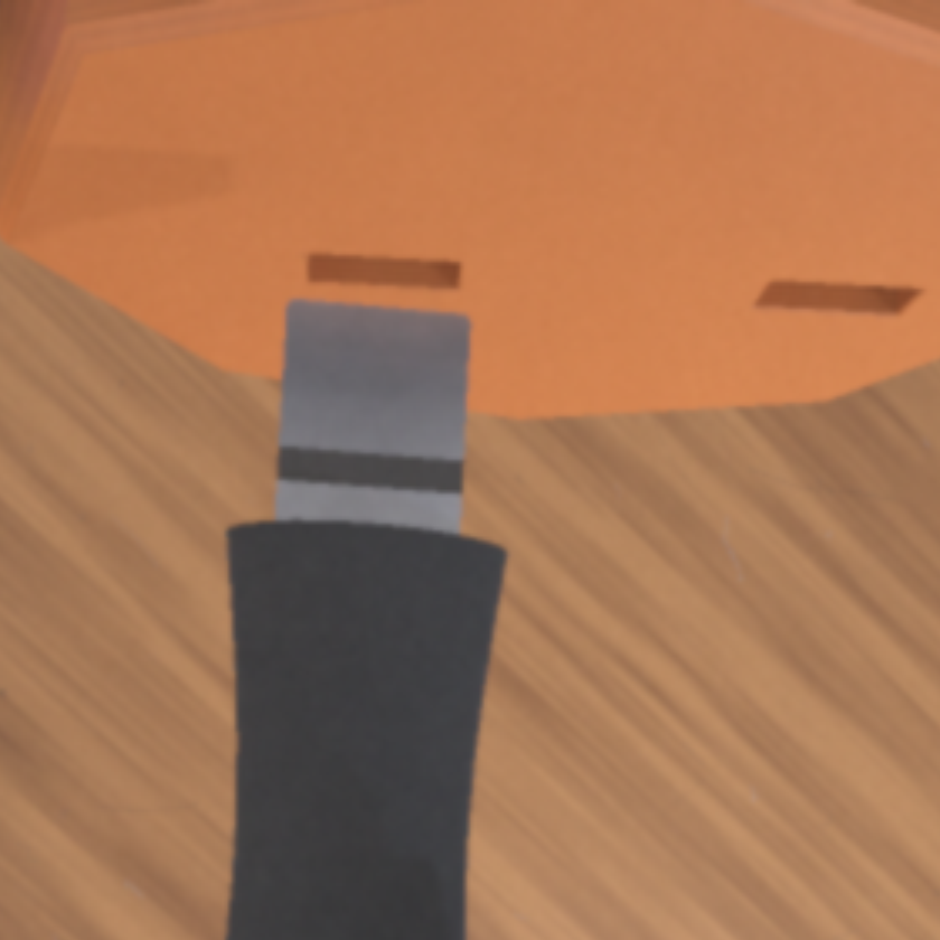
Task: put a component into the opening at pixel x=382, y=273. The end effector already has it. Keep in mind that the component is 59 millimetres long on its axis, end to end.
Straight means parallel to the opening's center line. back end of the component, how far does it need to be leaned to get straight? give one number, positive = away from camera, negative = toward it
+3°
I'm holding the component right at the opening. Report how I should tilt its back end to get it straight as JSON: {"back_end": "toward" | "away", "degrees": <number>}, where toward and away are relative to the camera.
{"back_end": "away", "degrees": 3}
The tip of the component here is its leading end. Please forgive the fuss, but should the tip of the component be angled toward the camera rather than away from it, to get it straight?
Yes
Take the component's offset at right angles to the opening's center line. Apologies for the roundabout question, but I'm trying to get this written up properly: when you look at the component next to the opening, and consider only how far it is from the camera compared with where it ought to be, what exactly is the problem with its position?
It's too close to the camera
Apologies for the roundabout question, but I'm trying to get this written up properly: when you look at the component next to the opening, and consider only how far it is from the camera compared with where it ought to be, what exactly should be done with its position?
Move it farther from the camera
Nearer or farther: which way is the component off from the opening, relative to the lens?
Nearer
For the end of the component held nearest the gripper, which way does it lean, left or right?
left
